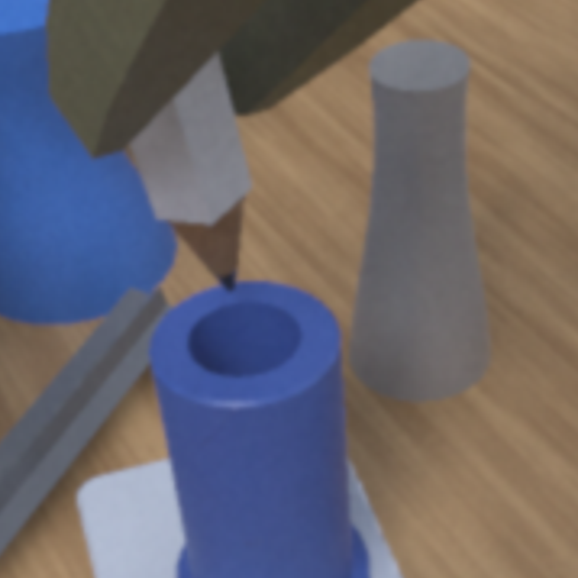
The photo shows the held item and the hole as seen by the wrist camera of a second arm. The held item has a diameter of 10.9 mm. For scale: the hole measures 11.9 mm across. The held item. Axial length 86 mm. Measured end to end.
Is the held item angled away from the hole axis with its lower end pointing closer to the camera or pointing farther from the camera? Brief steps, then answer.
If it were straight, the held item would be seen about 52° from end-on
It's seen about 38° from end-on
Its rear end leans 52 - 38 = 14° closer to the camera, so its lower end points farther from the camera
Answer: farther
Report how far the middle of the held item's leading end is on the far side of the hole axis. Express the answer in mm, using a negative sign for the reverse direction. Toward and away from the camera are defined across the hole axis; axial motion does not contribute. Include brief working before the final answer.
Lower end at (230, 287), hole at (244, 338)
Gap along the axis ≈ 2.0 mm
Pushed straight in, it lands at (232, 302)
Its miss has a component of 37.0 px farther from the camera
Scale that way ≈ 6.09 px/mm
Offset = 37.0 / 6.09 = 6.1 mm
Answer: 6.1
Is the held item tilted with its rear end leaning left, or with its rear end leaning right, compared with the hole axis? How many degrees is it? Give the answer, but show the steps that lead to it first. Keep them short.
Lower end at (230, 287)
20 mm back along its center line: (190, 157)
If it were straight, that would be at (209, 120)
The difference has a component of 23.1 px left
At about 10.71 px/mm, that's 23.1 / 10.71 = 2.2 mm
Its rear end leans asin(2.2 / 20) = 6° that way, so its lower end points right
Answer: left, 6 deg
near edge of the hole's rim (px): (249, 376)
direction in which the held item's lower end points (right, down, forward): [0.15, 0.50, 0.85]
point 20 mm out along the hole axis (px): (224, 173)
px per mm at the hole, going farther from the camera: 6.3
